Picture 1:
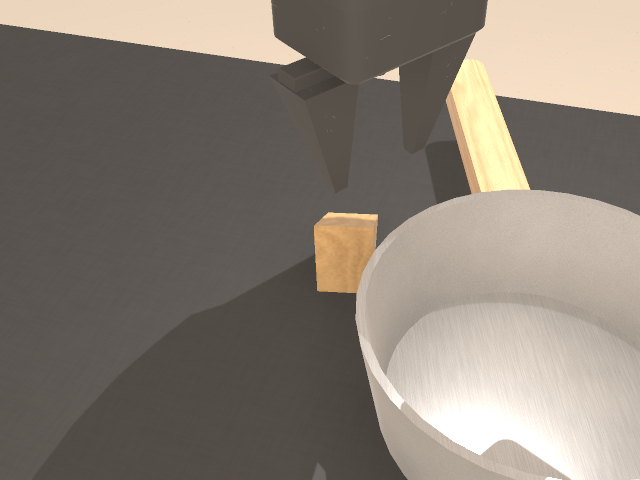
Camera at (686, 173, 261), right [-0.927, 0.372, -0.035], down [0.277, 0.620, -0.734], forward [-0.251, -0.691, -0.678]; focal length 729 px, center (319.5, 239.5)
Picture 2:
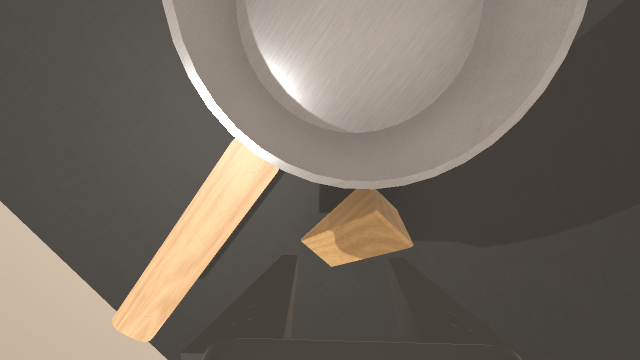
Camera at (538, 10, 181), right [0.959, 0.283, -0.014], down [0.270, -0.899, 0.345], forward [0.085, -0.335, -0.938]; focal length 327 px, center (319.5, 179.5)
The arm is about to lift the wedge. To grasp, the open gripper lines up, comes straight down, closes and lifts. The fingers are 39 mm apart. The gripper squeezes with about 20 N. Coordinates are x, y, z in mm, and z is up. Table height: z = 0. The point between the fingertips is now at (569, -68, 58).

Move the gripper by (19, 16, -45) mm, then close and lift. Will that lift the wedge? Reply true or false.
false

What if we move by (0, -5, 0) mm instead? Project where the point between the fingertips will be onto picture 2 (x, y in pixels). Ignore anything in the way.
(339, 270)

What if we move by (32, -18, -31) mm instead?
(385, 269)

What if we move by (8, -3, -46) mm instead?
(350, 223)

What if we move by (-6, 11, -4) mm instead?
(337, 233)

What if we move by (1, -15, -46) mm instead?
(332, 237)

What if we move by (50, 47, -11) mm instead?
(484, 188)

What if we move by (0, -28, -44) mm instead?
(324, 257)
